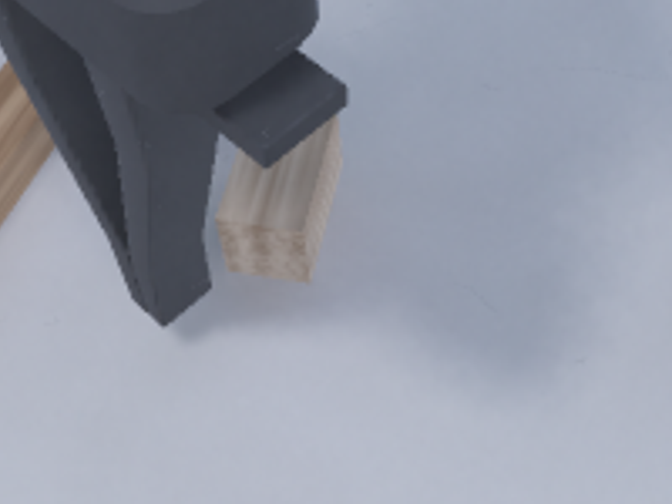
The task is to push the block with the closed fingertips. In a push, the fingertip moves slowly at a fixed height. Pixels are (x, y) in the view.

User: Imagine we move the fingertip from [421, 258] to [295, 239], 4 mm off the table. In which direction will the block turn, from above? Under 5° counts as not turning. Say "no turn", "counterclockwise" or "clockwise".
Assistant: clockwise
